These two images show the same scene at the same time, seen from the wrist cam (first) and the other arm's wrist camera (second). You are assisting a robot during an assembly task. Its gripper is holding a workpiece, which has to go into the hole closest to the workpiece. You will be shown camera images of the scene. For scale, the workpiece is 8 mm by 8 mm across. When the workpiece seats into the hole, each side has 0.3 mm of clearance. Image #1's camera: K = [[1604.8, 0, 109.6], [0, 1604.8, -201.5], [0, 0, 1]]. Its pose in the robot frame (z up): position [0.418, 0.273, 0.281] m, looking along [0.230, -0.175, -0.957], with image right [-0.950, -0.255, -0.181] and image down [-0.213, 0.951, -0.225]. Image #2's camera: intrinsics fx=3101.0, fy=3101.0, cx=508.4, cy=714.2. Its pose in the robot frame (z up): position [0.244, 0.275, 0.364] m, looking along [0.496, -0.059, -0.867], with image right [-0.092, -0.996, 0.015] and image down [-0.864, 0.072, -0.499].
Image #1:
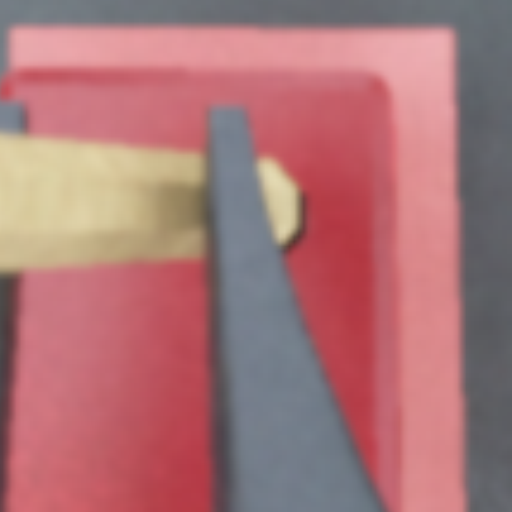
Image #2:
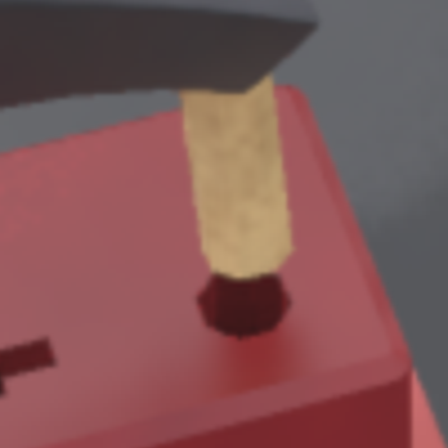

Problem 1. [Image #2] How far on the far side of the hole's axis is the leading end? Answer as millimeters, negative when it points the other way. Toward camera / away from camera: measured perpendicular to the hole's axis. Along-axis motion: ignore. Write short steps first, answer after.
Leading end at (247, 249), hole at (243, 301)
Gap along the axis ≈ 7.6 mm
Pushed straight in, it lands at (252, 298)
Its miss has a component of 1.3 px to the far side
Scale that way ≈ 8.21 px/mm
Offset = 1.3 / 8.21 = 0.2 mm
So: 0.2
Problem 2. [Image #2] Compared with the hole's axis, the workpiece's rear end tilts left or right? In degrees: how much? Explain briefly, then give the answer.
Leading end at (247, 249)
10 mm back along its center line: (236, 165)
If it were straight, that would be at (241, 181)
The difference has a component of 3.5 px left
At about 10.82 px/mm, that's 3.5 / 10.82 = 0.3 mm
Its rear end leans asin(0.3 / 10) = 2° that way, so its leading end points right
So: 2° left
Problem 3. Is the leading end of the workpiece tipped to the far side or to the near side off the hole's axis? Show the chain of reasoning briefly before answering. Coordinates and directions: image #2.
Leading end at (247, 249)
10 mm back along its center line: (236, 165)
If it were straight, that would be at (241, 181)
The difference has a component of 18.6 px to the far side
At about 8.4 px/mm, that's 18.6 / 8.4 = 2.2 mm
Its rear end leans asin(2.2 / 10) = 13° that way, so its leading end points to the near side
So: Near side
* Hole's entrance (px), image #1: (262, 214)
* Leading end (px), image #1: (254, 206)
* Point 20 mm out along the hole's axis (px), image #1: (240, 219)
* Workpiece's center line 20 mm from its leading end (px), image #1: (176, 204)
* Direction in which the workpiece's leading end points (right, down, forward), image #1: [0.40, 0.23, 0.89]
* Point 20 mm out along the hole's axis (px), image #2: (230, 167)
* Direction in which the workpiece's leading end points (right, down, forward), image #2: [0.04, 0.67, 0.74]
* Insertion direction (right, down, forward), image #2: [-0.01, 0.50, 0.87]
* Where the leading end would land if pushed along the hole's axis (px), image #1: (262, 204)
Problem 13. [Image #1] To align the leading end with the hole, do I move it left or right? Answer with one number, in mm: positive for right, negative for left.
0.0
